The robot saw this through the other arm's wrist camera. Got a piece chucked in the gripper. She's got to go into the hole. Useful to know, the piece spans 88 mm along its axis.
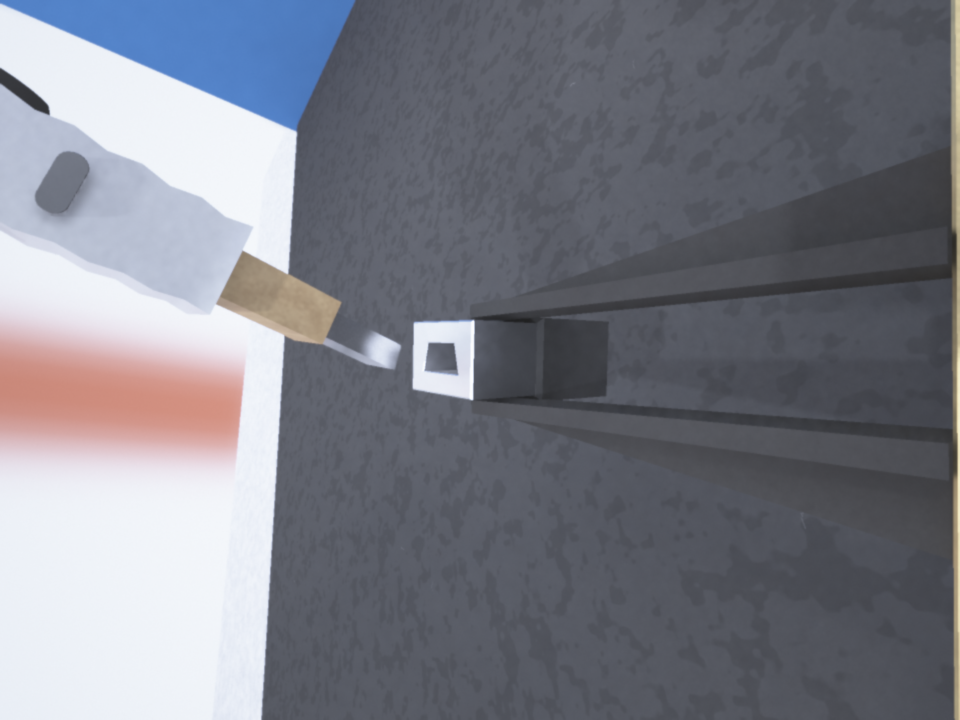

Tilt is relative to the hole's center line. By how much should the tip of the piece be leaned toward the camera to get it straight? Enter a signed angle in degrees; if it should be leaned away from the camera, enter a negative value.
2.6°
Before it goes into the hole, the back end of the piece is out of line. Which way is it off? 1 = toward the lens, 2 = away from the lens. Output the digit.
1
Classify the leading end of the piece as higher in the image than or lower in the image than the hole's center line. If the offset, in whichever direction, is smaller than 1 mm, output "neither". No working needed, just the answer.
neither
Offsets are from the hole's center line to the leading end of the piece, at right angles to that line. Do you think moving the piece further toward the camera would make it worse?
No
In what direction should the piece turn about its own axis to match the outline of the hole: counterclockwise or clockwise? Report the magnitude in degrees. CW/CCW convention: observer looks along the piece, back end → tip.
Counterclockwise, 1.8°
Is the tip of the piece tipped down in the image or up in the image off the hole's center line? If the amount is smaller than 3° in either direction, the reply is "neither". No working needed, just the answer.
Down
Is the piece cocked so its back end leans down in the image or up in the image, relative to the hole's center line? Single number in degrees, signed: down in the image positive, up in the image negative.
-23.5
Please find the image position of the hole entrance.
[439, 357]
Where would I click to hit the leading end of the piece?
[386, 356]
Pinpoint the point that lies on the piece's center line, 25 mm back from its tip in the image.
[299, 313]
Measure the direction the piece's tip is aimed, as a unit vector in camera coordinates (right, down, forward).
[0.71, 0.39, 0.59]
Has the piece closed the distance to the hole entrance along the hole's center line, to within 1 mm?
No
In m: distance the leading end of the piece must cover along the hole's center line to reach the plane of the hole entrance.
0.012 m
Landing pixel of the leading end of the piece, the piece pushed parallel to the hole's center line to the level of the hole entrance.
[424, 355]
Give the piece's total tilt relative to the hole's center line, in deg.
23.6°
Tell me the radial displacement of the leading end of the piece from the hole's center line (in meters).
0.008 m
